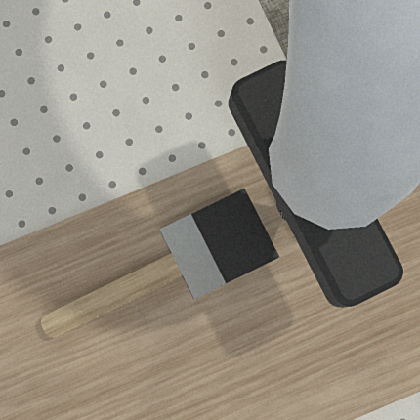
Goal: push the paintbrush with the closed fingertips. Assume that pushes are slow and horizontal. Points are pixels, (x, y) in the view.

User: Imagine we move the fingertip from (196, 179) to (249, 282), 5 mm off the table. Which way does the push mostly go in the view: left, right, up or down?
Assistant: down

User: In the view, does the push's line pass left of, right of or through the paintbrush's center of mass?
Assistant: Right of it

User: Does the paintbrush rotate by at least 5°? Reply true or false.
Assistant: true
